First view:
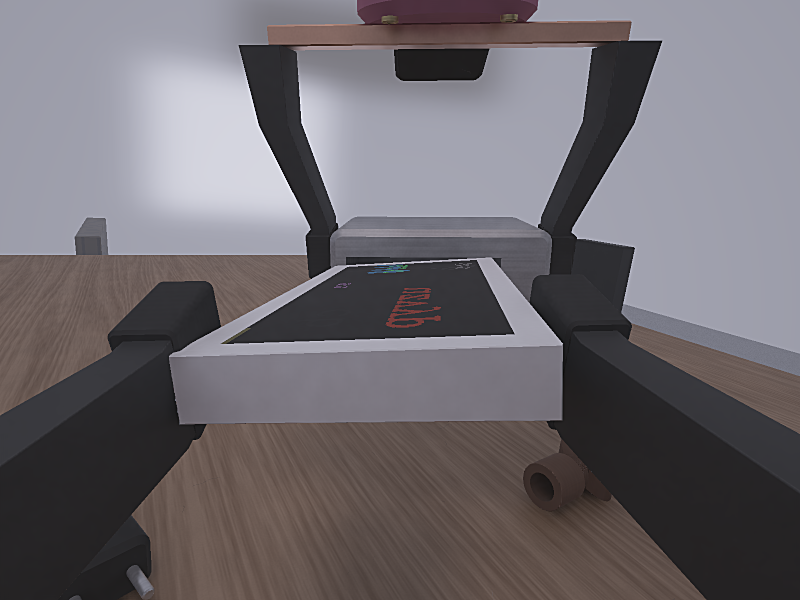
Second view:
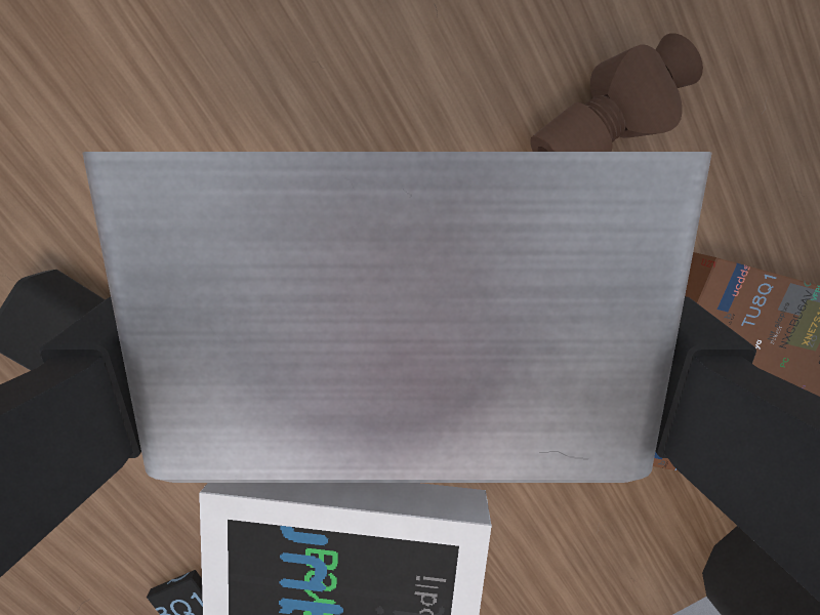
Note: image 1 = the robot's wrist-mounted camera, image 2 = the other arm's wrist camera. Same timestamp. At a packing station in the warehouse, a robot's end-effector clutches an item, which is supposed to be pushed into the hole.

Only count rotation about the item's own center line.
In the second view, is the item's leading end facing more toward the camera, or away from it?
Toward
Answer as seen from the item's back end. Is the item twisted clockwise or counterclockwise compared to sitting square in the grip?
Counterclockwise
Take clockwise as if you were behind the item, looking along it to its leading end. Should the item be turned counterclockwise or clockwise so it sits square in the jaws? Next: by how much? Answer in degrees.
3° clockwise
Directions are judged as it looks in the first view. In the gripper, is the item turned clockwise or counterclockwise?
Counterclockwise
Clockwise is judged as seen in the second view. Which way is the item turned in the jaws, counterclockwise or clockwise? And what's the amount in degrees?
3° clockwise
